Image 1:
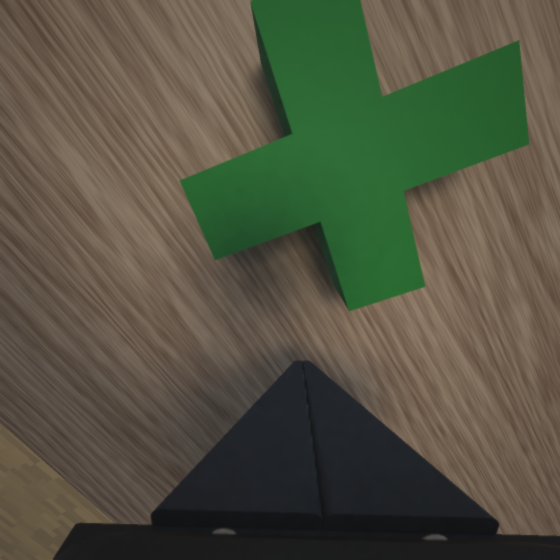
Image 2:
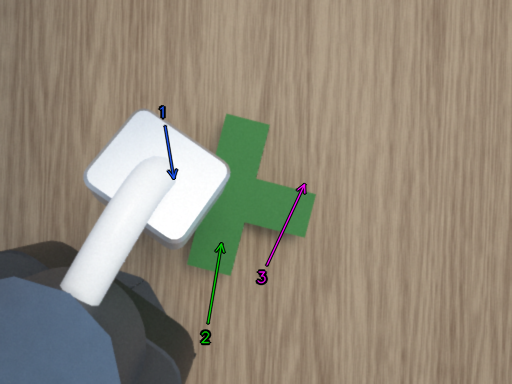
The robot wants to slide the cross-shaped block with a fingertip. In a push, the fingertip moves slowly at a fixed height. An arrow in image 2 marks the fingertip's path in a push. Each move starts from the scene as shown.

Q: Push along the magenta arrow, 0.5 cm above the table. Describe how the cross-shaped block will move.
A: It slides, and turns counterclockwise by about 40° (seen from above).

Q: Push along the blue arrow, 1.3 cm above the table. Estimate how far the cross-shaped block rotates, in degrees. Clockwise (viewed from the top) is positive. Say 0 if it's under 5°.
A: -23

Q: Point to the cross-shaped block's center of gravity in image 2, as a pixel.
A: [229, 194]
